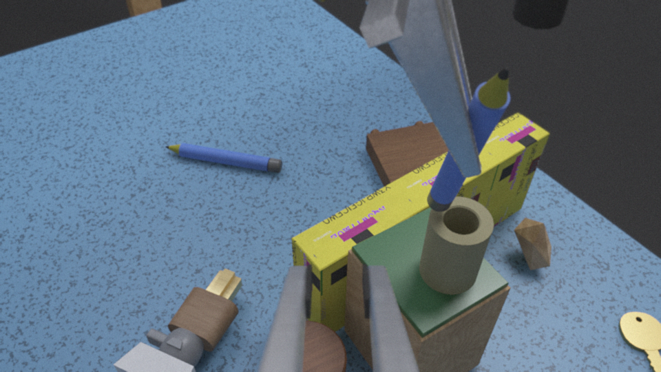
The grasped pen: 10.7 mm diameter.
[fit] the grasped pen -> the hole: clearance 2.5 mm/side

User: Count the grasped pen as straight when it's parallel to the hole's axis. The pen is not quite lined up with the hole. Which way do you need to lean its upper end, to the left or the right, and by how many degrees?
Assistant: To the left, 7°
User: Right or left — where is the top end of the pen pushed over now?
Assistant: It is pushed over to the right.
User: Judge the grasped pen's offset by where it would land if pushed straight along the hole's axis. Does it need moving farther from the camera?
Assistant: No.
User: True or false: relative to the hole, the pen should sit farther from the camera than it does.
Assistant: False
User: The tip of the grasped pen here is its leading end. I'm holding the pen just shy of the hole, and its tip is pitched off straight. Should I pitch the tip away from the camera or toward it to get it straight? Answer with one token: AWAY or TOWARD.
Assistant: TOWARD
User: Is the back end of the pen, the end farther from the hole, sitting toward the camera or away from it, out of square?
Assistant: Toward the camera
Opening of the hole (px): (461, 219)
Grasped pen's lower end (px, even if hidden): (438, 201)
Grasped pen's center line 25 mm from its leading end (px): (451, 176)
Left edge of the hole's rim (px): (443, 215)
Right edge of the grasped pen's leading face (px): (448, 204)
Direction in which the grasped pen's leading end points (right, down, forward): [-0.03, 0.42, 0.91]
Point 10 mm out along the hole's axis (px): (465, 204)
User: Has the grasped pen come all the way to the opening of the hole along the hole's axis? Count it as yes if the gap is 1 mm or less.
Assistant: No
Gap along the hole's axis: 5.5 mm
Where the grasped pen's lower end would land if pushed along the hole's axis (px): (436, 209)
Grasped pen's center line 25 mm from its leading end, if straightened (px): (447, 160)
